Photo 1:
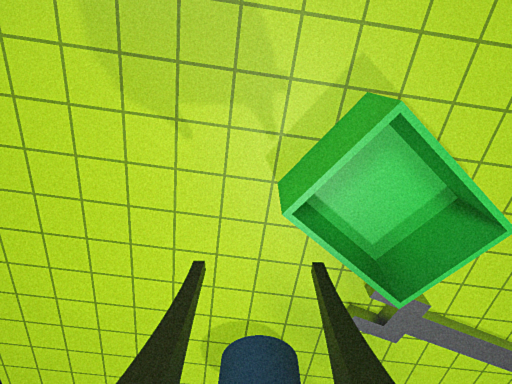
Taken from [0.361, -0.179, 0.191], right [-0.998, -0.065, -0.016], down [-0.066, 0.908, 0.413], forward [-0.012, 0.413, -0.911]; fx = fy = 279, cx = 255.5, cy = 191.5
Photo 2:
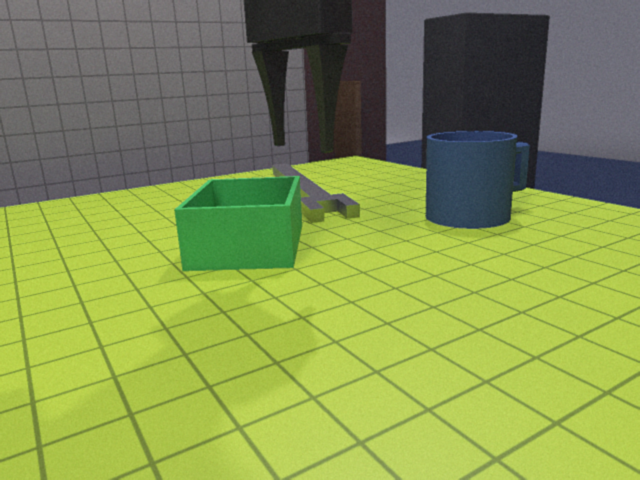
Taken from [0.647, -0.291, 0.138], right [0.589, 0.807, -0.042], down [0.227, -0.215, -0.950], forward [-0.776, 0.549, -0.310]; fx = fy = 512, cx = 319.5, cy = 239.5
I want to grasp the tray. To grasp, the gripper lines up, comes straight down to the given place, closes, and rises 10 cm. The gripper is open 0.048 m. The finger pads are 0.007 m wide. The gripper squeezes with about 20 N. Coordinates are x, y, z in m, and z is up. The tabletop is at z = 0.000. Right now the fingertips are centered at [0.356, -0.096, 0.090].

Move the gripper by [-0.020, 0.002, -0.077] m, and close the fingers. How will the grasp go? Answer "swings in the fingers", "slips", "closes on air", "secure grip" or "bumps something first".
secure grip

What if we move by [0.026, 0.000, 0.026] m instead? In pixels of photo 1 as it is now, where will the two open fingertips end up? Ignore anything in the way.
[122, 307] and [252, 309]

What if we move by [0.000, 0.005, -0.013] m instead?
[210, 256] and [305, 257]

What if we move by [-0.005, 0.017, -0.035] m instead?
[224, 249] and [305, 250]

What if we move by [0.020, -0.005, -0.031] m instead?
[179, 218] and [267, 219]

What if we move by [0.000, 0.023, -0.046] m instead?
[218, 246] and [294, 247]

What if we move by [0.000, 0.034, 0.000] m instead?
[205, 318] and [300, 320]

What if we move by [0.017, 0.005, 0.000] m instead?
[168, 271] and [272, 273]

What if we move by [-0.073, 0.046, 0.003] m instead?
[347, 349] and [441, 350]
